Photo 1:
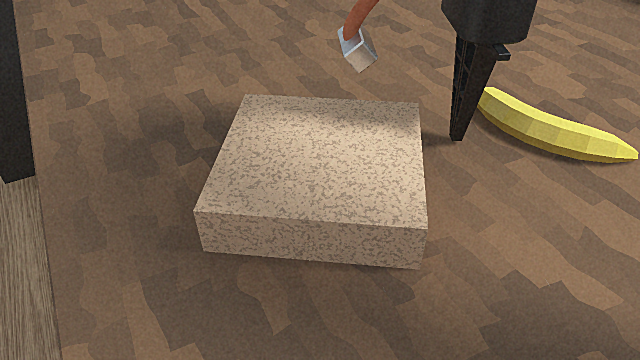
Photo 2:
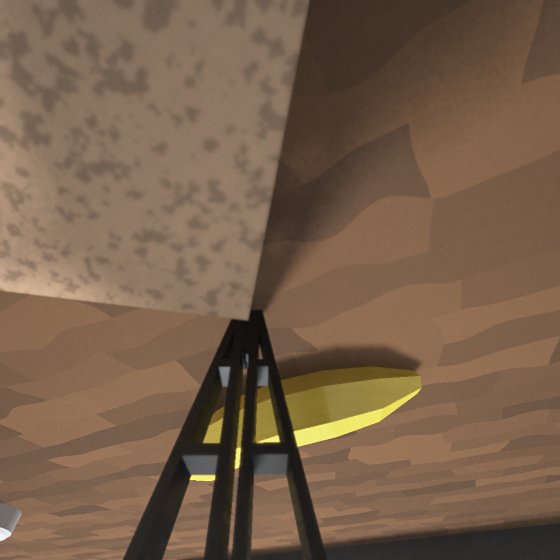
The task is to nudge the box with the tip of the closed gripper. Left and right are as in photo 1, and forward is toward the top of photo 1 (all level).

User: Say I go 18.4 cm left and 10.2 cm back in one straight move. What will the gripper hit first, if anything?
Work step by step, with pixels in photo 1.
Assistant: Path of the gripper's tip: (455, 137) to (266, 209)
Height above the table: 0.5 cm to 0.5 cm
After 4.2 cm, a finger hits the box at (418, 107).
Answer: The box
